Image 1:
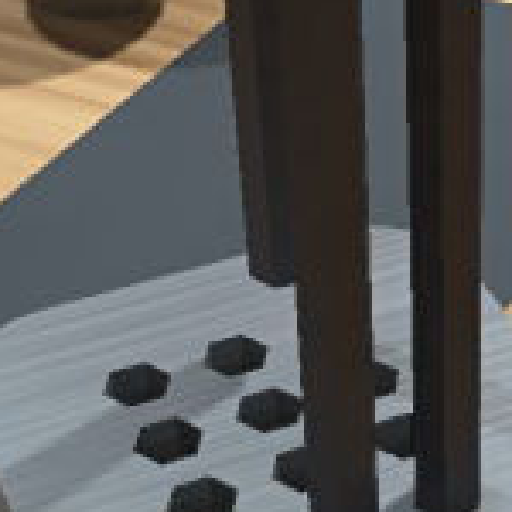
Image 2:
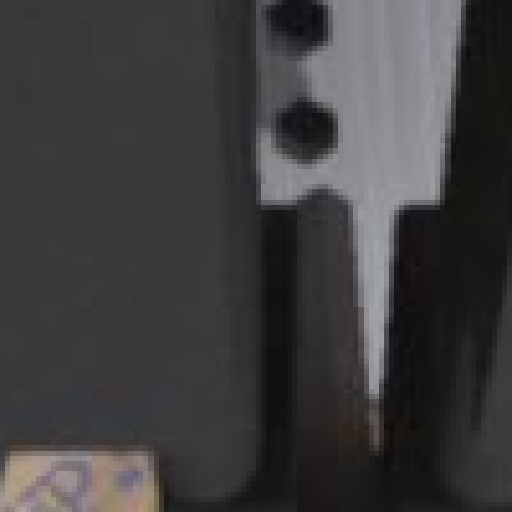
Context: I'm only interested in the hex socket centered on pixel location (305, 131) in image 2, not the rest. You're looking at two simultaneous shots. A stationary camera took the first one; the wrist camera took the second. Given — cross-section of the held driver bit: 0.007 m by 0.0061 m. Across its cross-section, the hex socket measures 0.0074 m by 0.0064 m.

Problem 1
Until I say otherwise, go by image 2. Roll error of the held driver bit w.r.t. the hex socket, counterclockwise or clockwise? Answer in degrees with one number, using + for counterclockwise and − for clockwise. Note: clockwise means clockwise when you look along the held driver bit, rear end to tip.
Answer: -5
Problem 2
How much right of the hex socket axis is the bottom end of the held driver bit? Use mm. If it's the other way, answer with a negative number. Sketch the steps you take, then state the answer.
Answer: Tip at (321, 217), hex socket at (305, 131)
Gap along the axis ≈ 8.1 mm
Pushed straight in, it lands at (321, 190)
Its miss has a component of 18.6 px right
Scale that way ≈ 9.95 px/mm
Offset = 18.6 / 9.95 = 1.9 mm
=> 1.9
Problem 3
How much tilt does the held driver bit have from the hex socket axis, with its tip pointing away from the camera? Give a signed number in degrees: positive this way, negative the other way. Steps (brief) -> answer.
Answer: If it were straight, the held driver bit would be seen about 19° from end-on
It's seen about 19° from end-on
Its rear end leans 19 - 19 = 0°
=> 0
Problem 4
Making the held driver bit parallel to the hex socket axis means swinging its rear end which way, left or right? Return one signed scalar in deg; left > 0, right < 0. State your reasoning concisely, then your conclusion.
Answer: Tip at (321, 217)
50 mm back along its center line: (333, 422)
If it were straight, that would be at (315, 423)
The difference has a component of 17.5 px right
At about 12.22 px/mm, that's 17.5 / 12.22 = 1.4 mm
Its rear end leans asin(1.4 / 50) = 2° that way, so its tip points left
=> 2
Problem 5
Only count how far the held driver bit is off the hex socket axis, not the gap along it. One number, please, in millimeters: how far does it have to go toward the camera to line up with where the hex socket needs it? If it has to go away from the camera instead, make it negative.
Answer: +6.0 mm
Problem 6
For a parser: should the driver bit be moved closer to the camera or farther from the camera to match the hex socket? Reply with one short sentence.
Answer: It should be moved closer to the camera.
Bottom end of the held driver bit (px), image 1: (282, 272)
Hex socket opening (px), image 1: (235, 355)
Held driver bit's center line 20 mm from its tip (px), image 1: (269, 106)
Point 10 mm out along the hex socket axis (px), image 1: (229, 279)
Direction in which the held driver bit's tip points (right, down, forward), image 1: [-0.01, 0.83, 0.56]
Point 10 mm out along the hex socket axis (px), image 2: (304, 163)
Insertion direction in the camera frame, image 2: [0.02, -0.50, 0.87]
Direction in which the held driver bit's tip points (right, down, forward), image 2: [-0.01, -0.50, 0.87]
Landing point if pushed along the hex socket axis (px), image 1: (286, 333)
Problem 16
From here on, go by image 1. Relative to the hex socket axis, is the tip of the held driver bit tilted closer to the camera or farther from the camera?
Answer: Closer
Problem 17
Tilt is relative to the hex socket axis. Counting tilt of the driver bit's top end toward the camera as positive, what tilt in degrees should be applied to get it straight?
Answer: 2°
